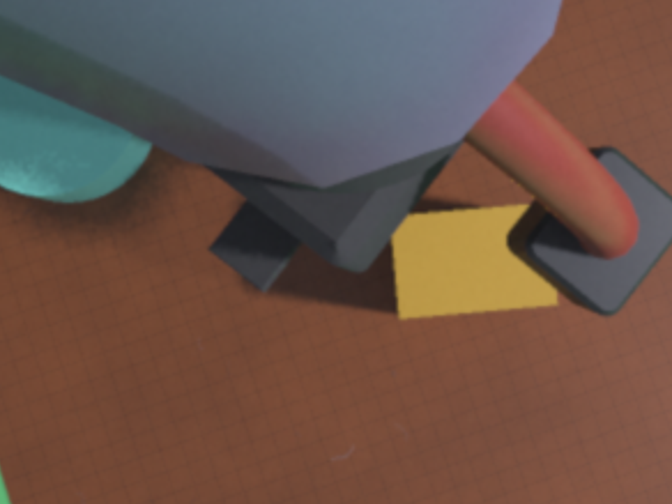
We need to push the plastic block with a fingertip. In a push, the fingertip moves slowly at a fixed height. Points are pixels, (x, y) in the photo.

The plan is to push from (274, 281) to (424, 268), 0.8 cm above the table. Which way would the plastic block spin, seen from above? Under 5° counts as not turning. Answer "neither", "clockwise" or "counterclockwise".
neither
